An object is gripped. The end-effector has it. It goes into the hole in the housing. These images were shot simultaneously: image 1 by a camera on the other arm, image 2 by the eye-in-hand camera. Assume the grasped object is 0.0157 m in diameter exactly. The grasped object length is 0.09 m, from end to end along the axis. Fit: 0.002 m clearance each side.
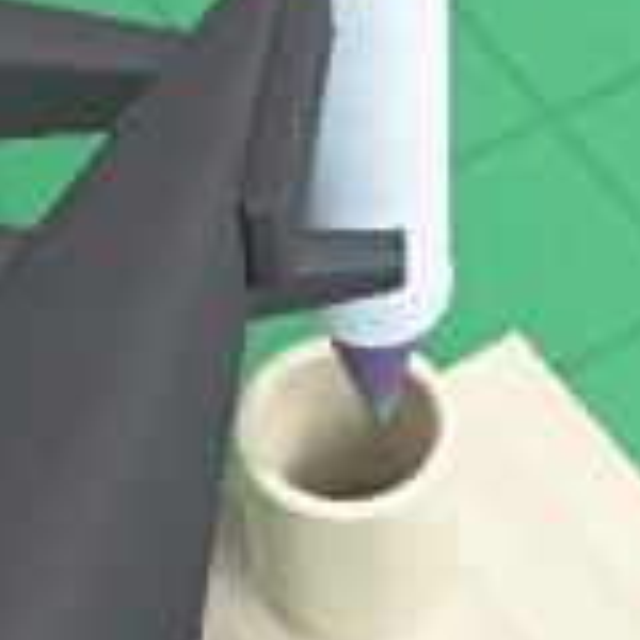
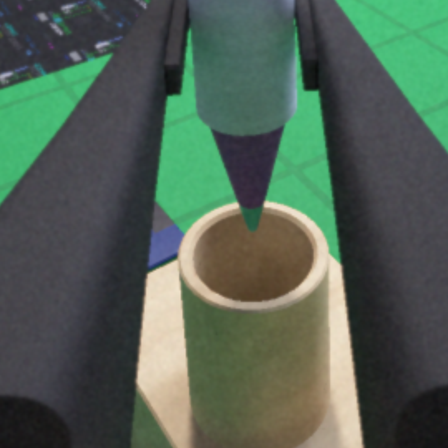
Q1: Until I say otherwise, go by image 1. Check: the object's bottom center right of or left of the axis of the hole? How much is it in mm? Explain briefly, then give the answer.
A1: Bottom at (379, 415), hole at (346, 422)
Gap along the axis ≈ 1.3 mm
Pushed straight in, it lands at (379, 422)
Its miss has a component of 33.2 px right
Scale that way ≈ 9.23 px/mm
Offset = 33.2 / 9.23 = 3.6 mm
Answer: 3.6 mm right
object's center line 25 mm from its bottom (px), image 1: (371, 278)
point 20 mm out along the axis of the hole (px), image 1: (338, 315)
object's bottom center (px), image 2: (252, 228)
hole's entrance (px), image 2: (253, 251)
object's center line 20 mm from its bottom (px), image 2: (247, 126)
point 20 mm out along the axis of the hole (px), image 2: (248, 147)
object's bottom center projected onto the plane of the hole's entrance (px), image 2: (252, 234)
